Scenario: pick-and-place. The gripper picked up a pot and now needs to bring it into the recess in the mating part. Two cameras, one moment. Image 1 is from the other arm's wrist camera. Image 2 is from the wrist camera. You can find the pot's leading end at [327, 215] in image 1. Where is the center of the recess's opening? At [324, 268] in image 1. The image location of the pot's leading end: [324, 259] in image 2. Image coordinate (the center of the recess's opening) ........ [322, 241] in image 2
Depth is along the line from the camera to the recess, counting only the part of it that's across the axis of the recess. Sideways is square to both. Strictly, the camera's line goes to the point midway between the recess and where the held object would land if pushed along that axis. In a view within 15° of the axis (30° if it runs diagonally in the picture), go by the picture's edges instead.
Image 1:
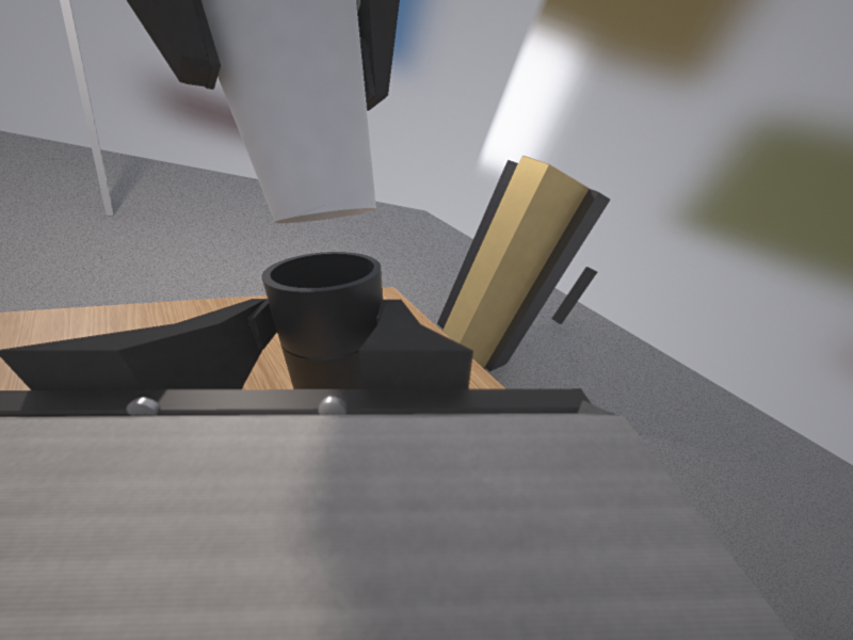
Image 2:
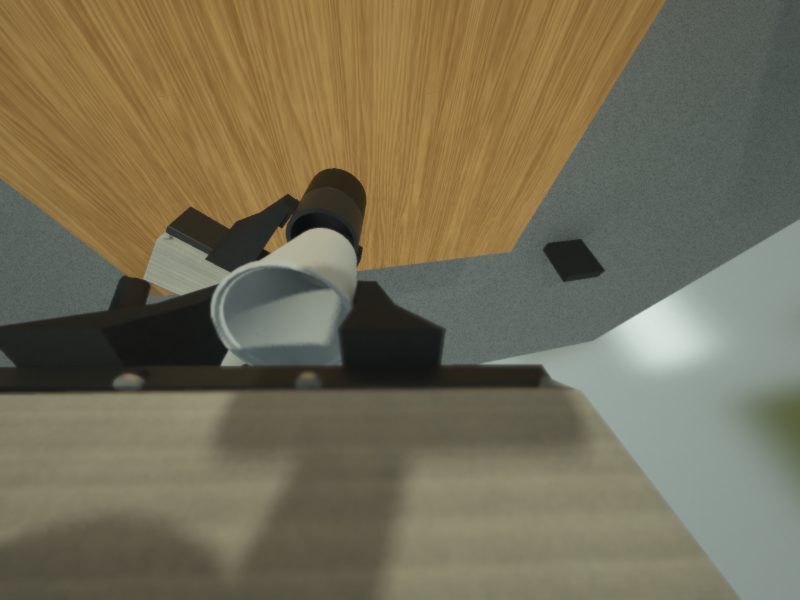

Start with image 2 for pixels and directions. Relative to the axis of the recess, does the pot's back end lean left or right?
left

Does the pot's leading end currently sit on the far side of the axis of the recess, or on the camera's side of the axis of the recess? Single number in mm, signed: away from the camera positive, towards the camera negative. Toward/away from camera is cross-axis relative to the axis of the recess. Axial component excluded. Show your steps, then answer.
Image 2: tip at [324, 259], recess at [322, 241]
Image 1: tip at [327, 215], recess at [324, 268]
Let g be the gap along the axis, d the offset away from image 2's camera, and s the offset to the right in image 2
s ≈ 3.7 mm
In image 2 it looks 8.1 mm out along the axis: 0.59 g + 0.81 d - 0.02 s = 8.1
In image 1 it looks 16.7 mm out along the axis: 0.95 g - 0.33 d - 0.01 s = 16.7
Solving: g = 16.9 mm, d = -2.2 mm
Answer: -2.2

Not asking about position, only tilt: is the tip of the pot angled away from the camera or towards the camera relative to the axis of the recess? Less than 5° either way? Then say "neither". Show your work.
Tip at [324, 259]
50 mm back along its center line: [294, 314]
If it were straight, that would be at [299, 340]
The difference has a component of 20.1 px towards the camera
At about 1.66 px/mm, that's 20.1 / 1.66 = 12.1 mm
Its back end leans asin(12.1 / 50) = 14° that way, so its tip points away from the camera
Answer: away

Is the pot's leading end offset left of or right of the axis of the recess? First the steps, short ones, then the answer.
Tip at [324, 259], recess at [322, 241]
Gap along the axis ≈ 16.9 mm
Pushed straight in, it lands at [330, 241]
Its miss has a component of 7.2 px right
Scale that way ≈ 1.92 px/mm
Offset = 7.2 / 1.92 = 3.8 mm
Answer: right
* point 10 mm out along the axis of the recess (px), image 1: [319, 239]
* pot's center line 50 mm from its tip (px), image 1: [282, 24]
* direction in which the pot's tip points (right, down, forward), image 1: [0.14, 0.94, 0.31]
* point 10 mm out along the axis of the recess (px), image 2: [319, 252]
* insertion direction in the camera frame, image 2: [-0.01, -0.71, 0.70]
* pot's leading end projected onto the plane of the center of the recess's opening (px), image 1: [335, 265]
